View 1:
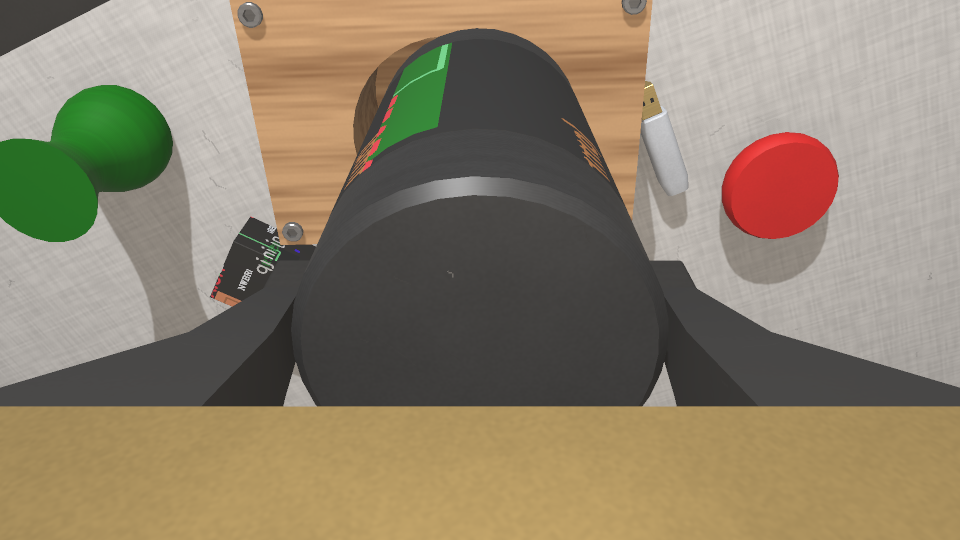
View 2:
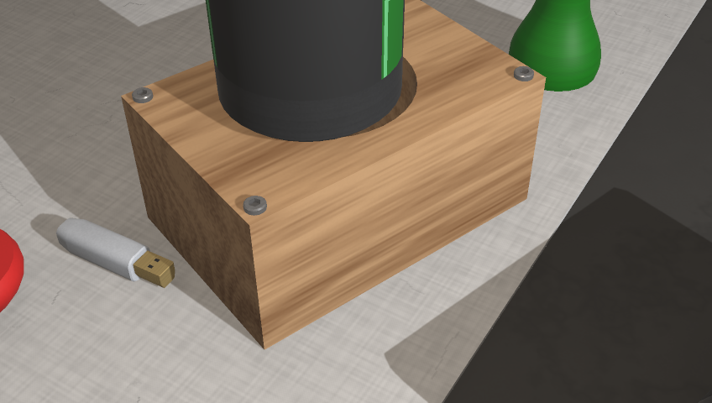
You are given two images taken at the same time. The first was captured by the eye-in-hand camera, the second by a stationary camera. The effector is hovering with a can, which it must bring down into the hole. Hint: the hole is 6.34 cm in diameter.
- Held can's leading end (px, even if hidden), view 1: [479, 130]
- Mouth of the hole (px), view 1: [452, 138]
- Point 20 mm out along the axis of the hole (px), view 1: [449, 161]
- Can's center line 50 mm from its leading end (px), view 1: [479, 195]
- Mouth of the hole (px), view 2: [326, 82]
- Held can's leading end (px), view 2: [310, 88]
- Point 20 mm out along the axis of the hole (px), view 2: [324, 32]
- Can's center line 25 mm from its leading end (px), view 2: [307, 24]
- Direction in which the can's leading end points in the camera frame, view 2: [0.01, 0.74, 0.67]
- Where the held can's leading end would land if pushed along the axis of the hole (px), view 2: [310, 96]
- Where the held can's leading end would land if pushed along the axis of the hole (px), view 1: [479, 127]

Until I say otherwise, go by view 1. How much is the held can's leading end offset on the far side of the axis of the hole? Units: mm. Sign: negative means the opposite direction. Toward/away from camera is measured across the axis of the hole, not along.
-4

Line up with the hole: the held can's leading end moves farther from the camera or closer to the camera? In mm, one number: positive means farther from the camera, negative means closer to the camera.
+4

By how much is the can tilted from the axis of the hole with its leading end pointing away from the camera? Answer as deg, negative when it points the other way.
0

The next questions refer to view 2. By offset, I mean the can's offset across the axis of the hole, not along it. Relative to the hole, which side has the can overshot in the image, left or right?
Left
